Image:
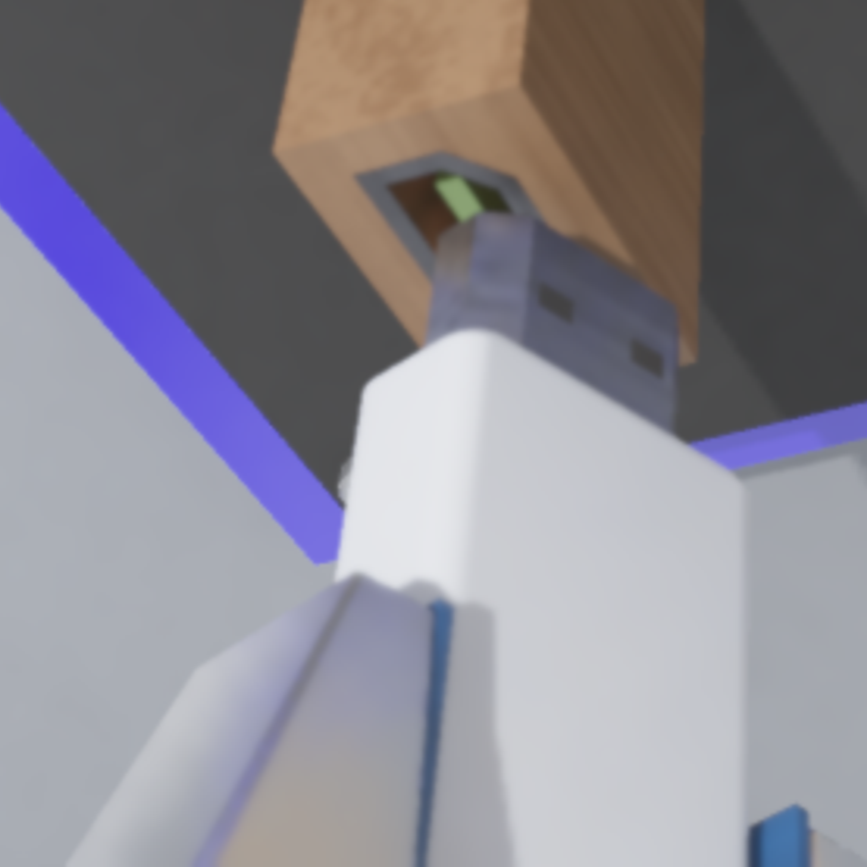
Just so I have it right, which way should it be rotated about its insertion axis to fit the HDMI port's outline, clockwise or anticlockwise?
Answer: Clockwise

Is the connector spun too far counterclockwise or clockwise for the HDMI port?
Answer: Counterclockwise

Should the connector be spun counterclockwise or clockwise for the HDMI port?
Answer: Clockwise

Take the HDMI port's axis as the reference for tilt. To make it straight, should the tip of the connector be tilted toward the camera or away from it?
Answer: The tip should be tilted 3° away from the camera.

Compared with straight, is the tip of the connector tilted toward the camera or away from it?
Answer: The tip is tilted 3° toward the camera.

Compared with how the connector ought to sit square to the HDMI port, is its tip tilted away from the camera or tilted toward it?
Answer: Toward it

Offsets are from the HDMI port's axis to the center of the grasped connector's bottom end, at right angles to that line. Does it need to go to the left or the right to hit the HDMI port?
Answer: left

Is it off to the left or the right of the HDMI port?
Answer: right

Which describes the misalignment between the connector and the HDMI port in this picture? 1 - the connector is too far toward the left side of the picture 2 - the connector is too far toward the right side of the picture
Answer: 2

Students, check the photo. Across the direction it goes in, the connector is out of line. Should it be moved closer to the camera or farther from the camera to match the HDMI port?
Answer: Farther
